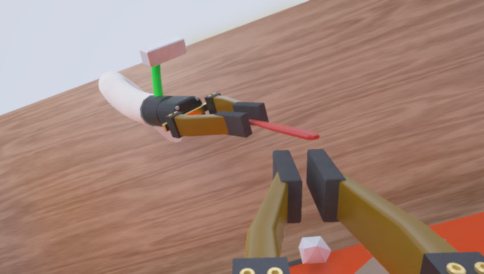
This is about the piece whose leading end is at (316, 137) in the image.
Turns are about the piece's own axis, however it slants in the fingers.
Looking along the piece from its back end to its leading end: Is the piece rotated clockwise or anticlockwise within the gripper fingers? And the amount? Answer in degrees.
18.8° anticlockwise

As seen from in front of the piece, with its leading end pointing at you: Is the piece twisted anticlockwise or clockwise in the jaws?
clockwise
